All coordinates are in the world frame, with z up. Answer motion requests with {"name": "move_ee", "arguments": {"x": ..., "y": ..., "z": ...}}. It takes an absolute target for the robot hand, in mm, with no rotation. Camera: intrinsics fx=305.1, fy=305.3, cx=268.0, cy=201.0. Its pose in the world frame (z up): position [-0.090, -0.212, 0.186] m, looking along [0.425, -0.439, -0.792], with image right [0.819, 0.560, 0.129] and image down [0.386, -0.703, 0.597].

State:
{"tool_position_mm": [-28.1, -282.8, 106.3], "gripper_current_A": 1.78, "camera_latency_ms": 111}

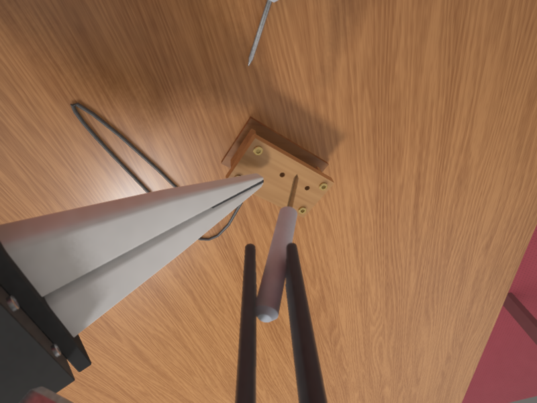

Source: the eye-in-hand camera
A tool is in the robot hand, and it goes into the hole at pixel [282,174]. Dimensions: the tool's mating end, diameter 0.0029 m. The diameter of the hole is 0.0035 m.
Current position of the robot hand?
[-28.1, -282.8, 106.3]
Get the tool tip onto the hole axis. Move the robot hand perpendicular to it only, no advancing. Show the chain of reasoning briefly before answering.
Now at [-28.1, -282.8, 106.3]
Move by [0.9, -11.1, 0.0]
x: -28.1 + 0.9 = -27.2
y: -282.8 - 11.1 = -293.9
z: 106.3 + 0.0 = 106.3
Final answer: {"name": "move_ee", "arguments": {"x": -27.2, "y": -293.9, "z": 106.3}}
